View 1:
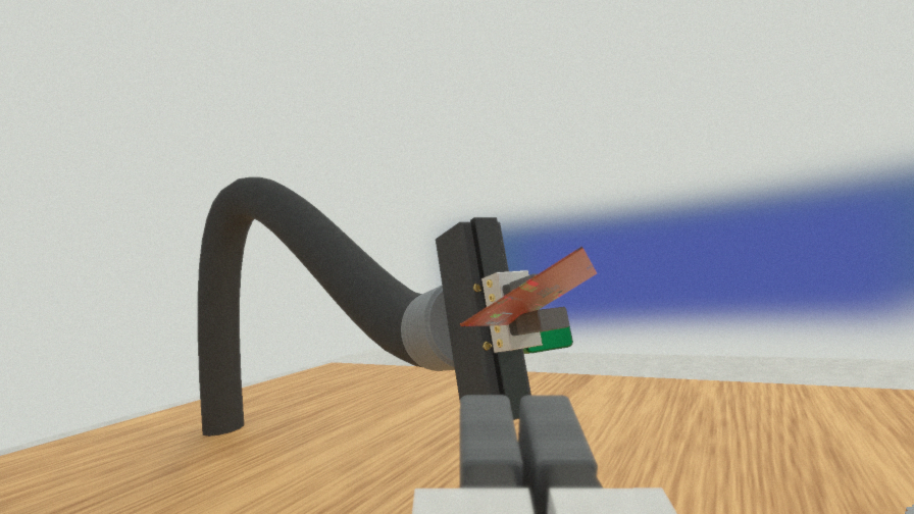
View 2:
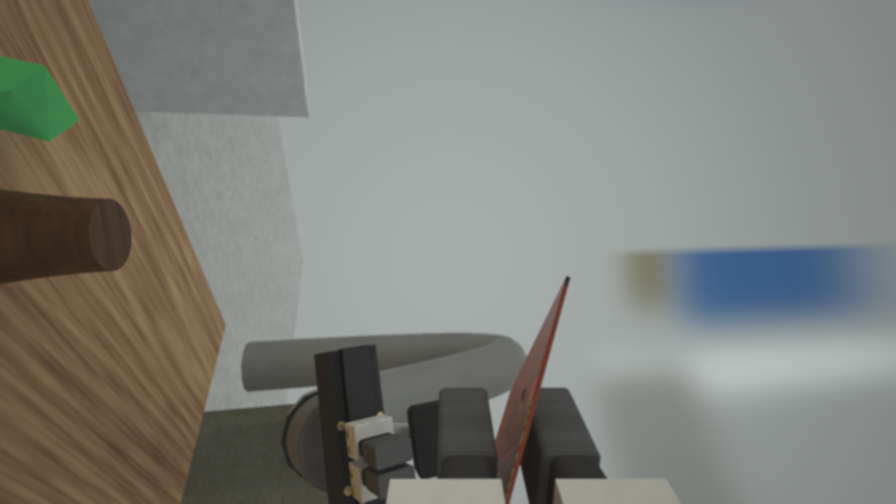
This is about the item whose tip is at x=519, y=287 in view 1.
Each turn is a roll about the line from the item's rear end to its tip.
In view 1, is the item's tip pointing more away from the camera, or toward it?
Toward
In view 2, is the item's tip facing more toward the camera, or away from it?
Away
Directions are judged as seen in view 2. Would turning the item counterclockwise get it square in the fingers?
Yes
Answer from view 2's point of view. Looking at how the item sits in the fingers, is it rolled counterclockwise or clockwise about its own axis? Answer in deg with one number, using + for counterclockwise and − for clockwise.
-21.3
